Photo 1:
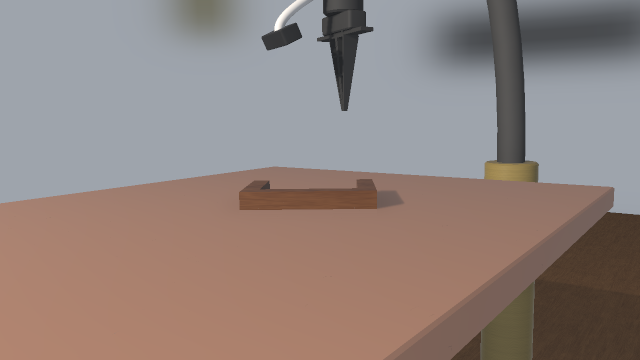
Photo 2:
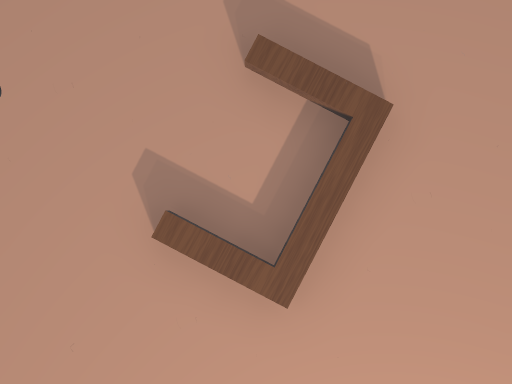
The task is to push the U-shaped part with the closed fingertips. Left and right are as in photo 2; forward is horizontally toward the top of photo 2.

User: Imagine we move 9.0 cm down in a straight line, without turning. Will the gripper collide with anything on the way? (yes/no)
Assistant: no
